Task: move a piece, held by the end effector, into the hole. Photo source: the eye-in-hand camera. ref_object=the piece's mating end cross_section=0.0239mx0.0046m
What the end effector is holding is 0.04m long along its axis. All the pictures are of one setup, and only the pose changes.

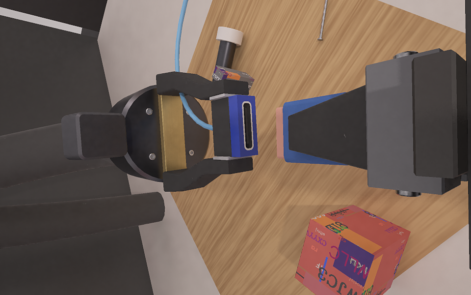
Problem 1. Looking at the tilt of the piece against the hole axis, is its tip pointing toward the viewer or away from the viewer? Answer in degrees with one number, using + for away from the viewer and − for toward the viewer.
0.0

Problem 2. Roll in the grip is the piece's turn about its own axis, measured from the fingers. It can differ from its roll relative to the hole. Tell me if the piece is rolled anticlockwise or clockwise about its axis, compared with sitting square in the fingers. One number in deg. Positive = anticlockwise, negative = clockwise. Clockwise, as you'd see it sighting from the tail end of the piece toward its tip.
0.0

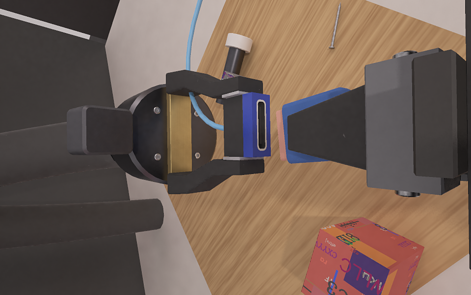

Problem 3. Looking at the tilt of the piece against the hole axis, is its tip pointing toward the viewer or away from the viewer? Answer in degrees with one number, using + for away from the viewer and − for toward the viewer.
+2.8

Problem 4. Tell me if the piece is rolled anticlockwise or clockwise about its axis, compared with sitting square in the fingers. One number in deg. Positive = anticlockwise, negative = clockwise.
-0.1
